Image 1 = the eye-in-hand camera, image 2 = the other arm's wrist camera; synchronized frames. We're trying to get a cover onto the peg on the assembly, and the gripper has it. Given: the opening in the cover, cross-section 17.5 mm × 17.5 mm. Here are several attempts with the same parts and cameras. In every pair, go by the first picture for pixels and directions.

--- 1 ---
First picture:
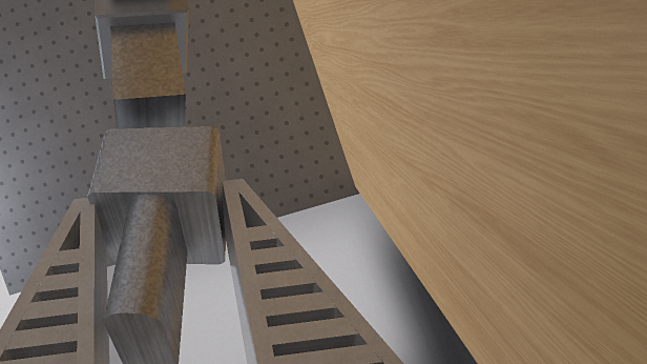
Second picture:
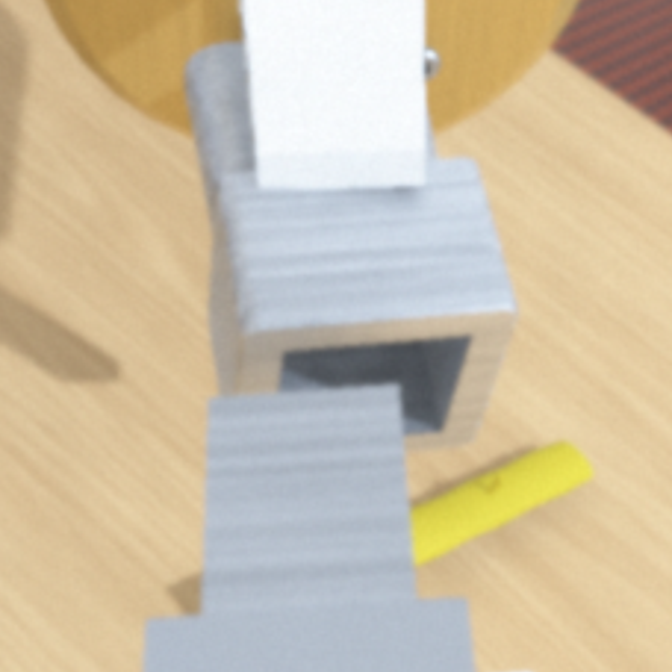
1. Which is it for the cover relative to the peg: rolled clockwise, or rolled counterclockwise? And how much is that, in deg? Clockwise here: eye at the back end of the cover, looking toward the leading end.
counterclockwise, 8 degrees

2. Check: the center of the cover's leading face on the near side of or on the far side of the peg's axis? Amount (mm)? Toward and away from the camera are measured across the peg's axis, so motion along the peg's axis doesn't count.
far side, 5.5 mm

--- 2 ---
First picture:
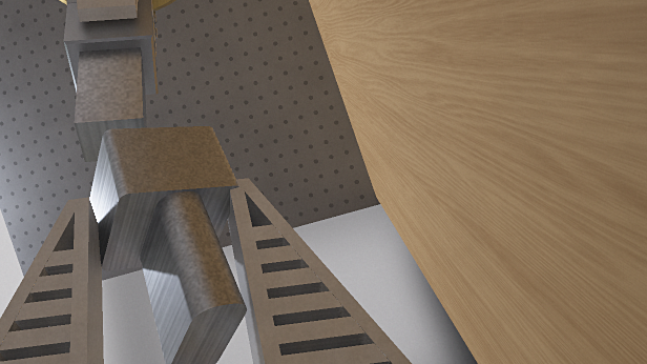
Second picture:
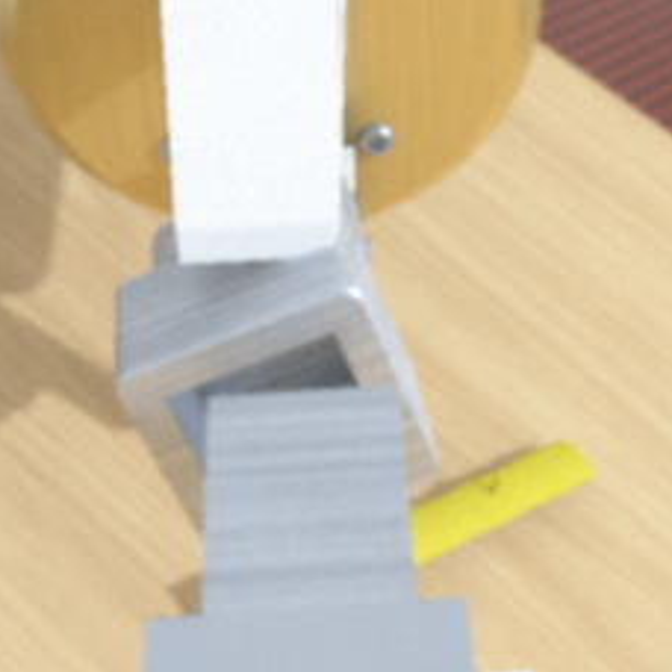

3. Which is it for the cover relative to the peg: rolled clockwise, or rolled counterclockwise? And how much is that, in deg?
clockwise, 17 degrees

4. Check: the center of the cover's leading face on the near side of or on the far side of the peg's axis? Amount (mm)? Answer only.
near side, 3.8 mm

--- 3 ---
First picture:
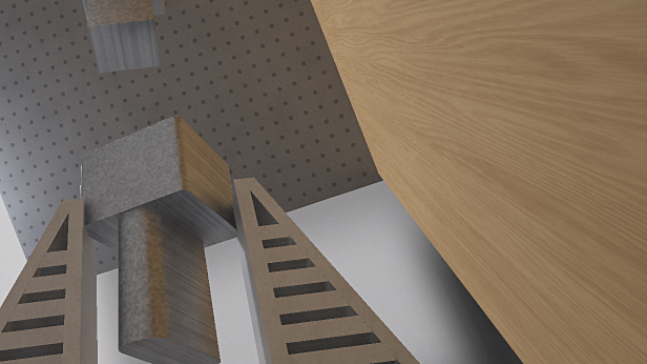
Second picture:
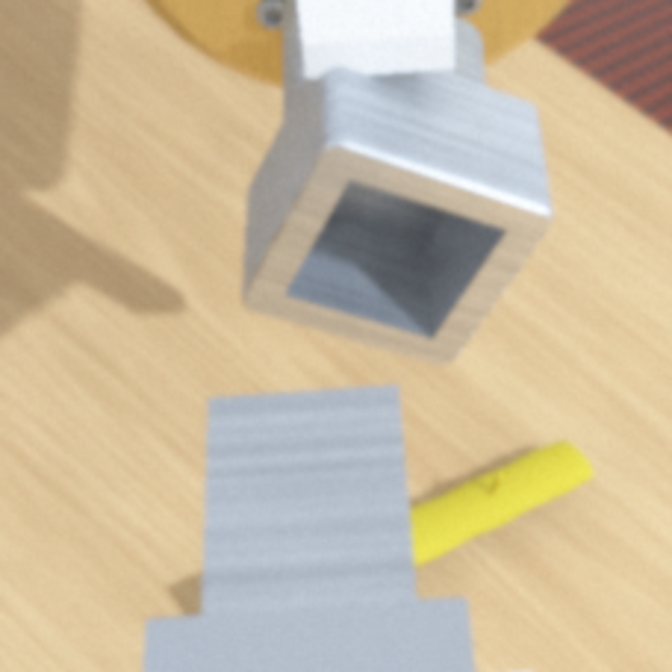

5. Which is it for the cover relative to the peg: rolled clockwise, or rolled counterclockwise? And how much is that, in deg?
counterclockwise, 27 degrees

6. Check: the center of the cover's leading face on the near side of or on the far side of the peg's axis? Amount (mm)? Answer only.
far side, 8.7 mm
